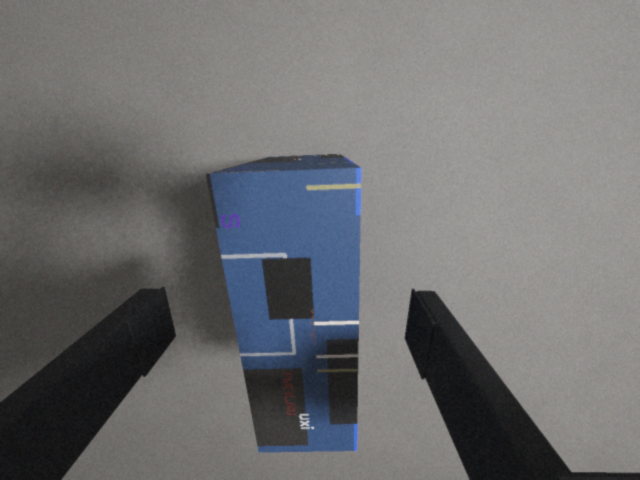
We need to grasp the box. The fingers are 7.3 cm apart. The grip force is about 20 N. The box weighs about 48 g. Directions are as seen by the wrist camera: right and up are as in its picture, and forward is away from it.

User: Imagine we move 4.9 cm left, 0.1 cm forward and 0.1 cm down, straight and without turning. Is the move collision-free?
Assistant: No

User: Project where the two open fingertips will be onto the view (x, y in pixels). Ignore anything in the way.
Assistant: (16, 313) and (250, 315)

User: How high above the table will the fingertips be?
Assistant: 5.6 cm

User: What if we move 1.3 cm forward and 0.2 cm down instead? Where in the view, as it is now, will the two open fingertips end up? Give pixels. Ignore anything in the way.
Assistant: (191, 308) and (395, 310)

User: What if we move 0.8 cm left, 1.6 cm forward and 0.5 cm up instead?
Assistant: (173, 287) and (371, 288)

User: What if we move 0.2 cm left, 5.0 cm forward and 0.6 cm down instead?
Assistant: (223, 296) and (369, 297)

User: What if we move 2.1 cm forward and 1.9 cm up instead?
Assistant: (201, 249) and (389, 250)

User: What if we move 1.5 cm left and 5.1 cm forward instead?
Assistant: (199, 284) and (344, 285)

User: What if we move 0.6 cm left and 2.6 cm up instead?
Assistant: (150, 227) and (387, 229)

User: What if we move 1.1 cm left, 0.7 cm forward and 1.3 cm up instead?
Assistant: (148, 267) and (366, 269)
